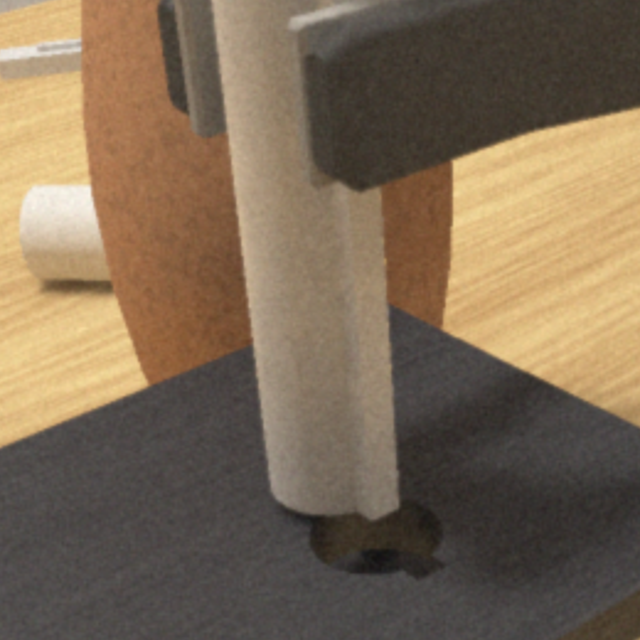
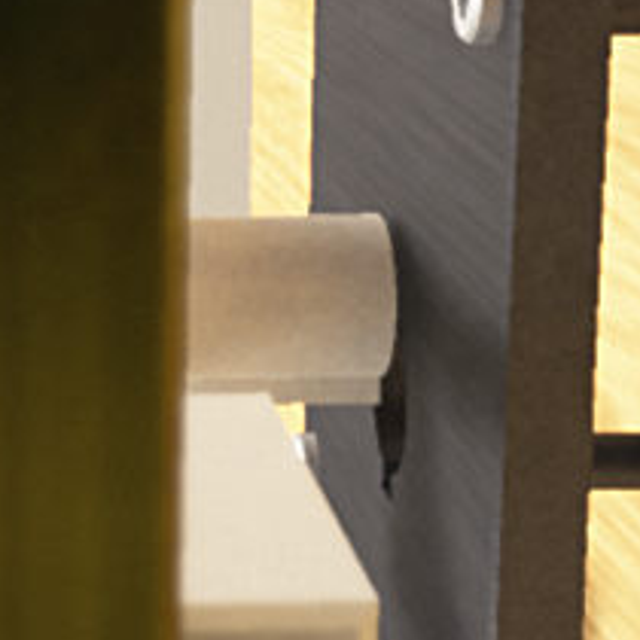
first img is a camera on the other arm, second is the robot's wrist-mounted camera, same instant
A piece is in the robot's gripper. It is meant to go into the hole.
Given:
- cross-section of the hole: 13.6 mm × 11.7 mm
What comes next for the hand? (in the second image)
Move the piece 7 mm down in the image and 4 mm away from the camera. Then guide it straight in.
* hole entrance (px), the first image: x=375, y=534
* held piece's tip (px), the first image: x=333, y=479
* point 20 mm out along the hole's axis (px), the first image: x=360, y=326
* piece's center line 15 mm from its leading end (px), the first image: x=320, y=330
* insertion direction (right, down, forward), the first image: [0.08, 0.81, 0.58]
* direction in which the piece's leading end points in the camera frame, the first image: [0.08, 0.81, 0.58]
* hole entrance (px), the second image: x=389, y=393
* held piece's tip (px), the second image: x=378, y=294
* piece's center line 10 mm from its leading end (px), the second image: x=237, y=296
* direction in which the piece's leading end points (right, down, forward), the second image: [1.00, -0.01, 0.02]
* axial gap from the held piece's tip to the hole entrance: 1 mm
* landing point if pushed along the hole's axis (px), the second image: x=397, y=294
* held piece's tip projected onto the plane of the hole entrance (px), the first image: x=335, y=491

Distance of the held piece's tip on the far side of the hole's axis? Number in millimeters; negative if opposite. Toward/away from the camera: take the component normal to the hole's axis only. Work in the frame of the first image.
7

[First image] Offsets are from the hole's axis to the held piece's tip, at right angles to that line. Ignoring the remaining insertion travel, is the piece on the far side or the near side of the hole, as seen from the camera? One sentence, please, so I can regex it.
It is on the far side.
